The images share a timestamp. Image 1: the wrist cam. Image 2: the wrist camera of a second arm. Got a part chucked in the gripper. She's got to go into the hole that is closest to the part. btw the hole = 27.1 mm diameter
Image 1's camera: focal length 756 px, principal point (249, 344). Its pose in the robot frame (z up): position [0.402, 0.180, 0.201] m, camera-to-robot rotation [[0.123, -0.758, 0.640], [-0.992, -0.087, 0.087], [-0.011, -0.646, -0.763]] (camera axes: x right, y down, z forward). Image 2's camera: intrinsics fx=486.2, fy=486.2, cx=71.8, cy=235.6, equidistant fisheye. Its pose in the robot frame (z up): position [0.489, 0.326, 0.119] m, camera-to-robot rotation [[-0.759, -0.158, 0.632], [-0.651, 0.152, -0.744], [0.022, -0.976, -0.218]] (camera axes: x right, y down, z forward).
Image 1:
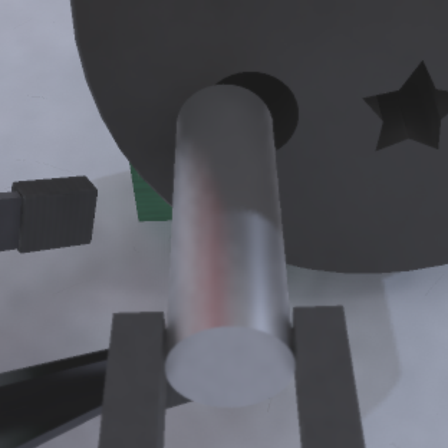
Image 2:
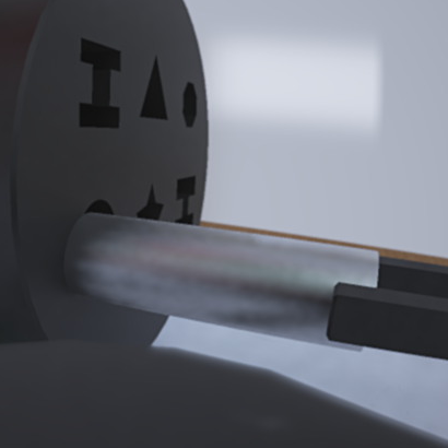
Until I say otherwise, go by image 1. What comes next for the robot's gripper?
Shift the part 7 mm to the right and 3 mm nearer to the camera. Then push it straight in.
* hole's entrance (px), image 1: (249, 117)
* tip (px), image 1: (224, 127)
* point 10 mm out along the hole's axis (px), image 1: (251, 138)
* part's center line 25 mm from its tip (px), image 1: (226, 184)
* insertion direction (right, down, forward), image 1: [-0.03, -0.76, 0.65]
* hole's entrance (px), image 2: (97, 240)
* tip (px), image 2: (86, 254)
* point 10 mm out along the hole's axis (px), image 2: (124, 245)
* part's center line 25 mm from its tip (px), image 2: (160, 267)
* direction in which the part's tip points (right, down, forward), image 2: [-0.85, -0.13, 0.51]
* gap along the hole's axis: 0 mm
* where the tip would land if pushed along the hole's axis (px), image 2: (86, 254)
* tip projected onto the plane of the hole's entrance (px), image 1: (224, 127)
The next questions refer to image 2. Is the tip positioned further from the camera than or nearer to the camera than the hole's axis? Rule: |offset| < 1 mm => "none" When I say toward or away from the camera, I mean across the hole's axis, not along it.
nearer
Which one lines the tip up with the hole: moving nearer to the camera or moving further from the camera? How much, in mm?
6 mm further
